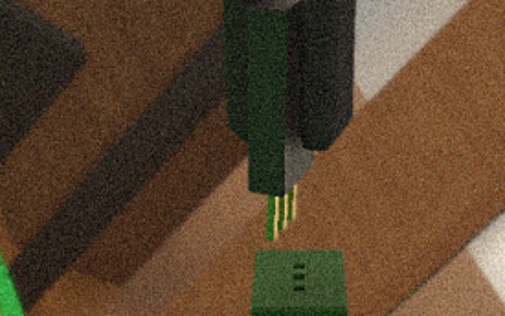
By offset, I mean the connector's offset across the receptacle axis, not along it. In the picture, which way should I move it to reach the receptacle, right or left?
right
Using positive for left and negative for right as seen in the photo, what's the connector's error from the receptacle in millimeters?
+2 mm
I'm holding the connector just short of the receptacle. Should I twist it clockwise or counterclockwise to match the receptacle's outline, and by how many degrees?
Counterclockwise, 18.3 degrees.
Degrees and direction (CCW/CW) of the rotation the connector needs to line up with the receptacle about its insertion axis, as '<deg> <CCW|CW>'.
18.3 CCW
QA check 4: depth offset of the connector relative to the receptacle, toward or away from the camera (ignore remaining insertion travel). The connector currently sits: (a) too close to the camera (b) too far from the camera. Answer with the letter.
b
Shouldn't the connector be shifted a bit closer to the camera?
Yes
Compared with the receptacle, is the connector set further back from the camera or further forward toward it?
Further back
